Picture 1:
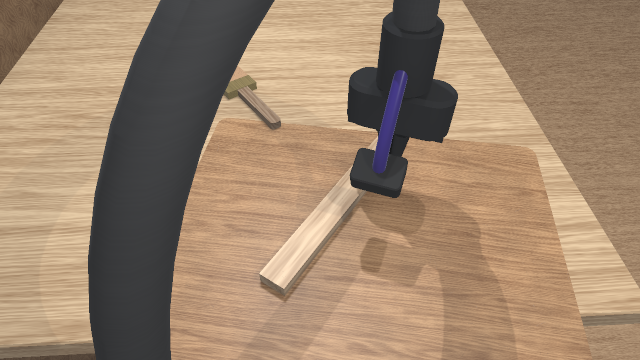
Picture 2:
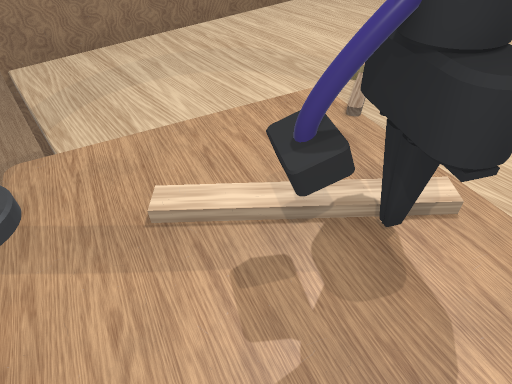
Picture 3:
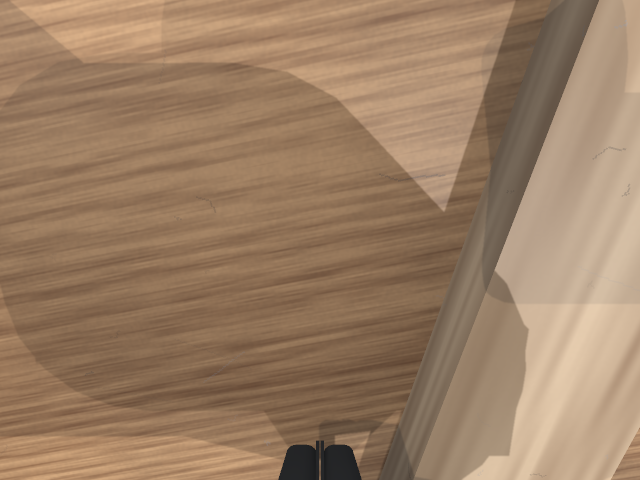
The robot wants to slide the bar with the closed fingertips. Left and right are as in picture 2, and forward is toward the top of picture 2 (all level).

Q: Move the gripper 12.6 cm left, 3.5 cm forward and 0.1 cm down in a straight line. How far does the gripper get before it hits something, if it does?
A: About 2.4 cm
